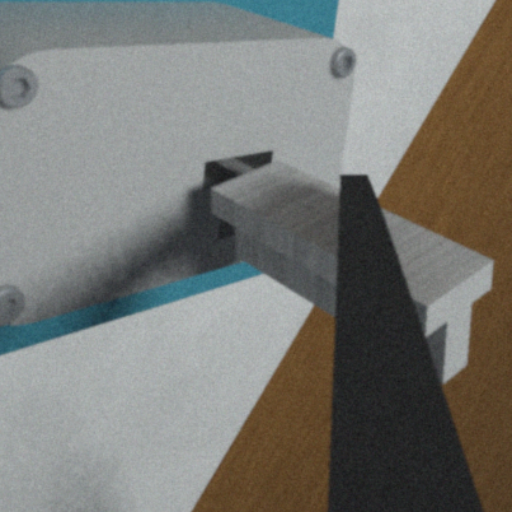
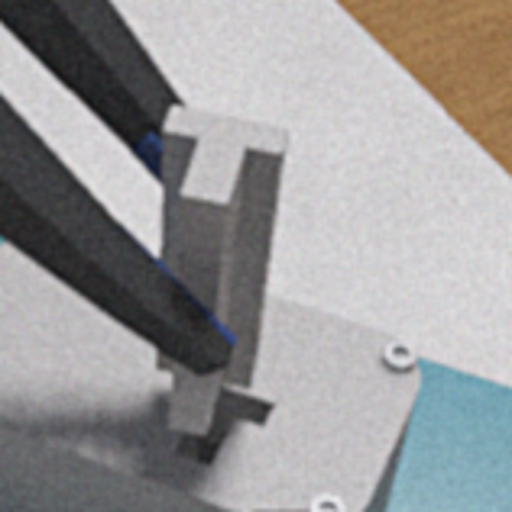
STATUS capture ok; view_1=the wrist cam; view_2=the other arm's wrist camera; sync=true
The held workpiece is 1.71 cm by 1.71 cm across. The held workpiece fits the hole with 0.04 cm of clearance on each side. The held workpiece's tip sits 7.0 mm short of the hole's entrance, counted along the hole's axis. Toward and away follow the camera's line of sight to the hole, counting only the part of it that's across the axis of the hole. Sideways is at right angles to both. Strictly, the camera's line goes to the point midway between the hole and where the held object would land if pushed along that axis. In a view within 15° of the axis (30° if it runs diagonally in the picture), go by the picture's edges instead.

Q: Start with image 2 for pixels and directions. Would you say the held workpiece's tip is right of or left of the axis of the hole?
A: Left
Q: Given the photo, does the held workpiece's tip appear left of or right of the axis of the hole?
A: Left
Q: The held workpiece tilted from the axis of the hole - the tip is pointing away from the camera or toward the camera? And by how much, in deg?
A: 0°
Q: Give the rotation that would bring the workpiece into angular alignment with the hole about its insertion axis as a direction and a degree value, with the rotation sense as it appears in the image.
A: clockwise 10 deg
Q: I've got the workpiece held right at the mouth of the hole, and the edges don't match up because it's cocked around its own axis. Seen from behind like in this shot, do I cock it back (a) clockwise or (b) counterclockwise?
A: a
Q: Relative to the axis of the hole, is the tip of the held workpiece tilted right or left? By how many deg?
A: Left, 2°
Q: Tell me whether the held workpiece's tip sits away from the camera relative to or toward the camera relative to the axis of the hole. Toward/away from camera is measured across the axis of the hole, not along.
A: Away
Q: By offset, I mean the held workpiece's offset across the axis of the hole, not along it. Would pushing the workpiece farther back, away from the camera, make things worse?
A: Yes
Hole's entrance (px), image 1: (235, 196)
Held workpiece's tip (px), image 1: (246, 212)
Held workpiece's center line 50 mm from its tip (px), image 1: (454, 327)
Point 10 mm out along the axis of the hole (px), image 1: (266, 214)
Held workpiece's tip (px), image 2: (198, 393)
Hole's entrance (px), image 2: (211, 423)
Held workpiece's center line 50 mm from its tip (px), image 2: (217, 161)
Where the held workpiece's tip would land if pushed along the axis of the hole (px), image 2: (197, 419)
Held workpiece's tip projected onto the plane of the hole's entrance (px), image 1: (225, 199)
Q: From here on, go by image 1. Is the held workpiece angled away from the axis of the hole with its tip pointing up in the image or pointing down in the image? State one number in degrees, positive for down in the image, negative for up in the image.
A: 2
